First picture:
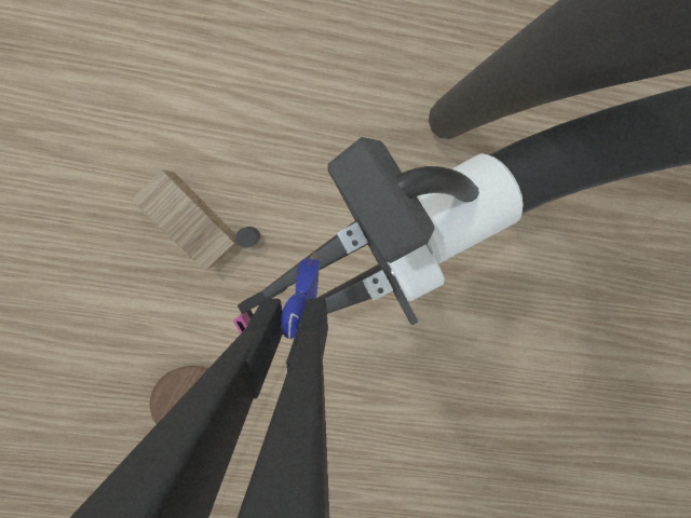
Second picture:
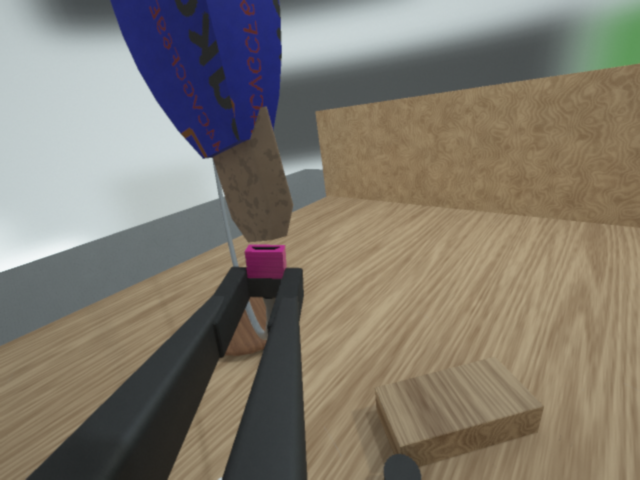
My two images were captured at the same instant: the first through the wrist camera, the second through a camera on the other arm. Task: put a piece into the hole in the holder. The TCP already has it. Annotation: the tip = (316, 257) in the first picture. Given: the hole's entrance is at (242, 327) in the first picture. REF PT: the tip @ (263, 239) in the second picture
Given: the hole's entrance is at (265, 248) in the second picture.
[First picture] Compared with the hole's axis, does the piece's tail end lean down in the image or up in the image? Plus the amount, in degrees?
Down, 18.3°
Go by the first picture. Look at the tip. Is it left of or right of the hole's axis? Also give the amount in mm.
Right, 58.2 mm
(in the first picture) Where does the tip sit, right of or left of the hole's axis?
Right
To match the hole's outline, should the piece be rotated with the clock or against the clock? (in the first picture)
against
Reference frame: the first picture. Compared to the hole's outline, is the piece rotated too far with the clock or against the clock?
with
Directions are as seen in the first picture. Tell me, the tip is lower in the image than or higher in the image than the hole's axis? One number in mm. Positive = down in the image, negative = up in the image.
-55.2
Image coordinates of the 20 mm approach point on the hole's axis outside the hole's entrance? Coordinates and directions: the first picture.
(232, 336)
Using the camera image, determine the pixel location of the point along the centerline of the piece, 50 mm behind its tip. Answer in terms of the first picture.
(300, 300)
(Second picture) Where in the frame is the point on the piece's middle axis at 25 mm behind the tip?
(202, 36)
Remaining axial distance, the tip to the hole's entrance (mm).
39.9 mm
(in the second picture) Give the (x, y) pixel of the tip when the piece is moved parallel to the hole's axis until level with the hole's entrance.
(283, 432)
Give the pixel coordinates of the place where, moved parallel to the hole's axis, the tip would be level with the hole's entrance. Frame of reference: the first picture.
(321, 253)
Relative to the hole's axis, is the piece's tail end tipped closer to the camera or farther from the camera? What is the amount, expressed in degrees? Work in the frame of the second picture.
Farther, 15.4°
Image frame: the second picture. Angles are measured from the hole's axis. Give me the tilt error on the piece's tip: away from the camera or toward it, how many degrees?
Toward the camera, 15.4°
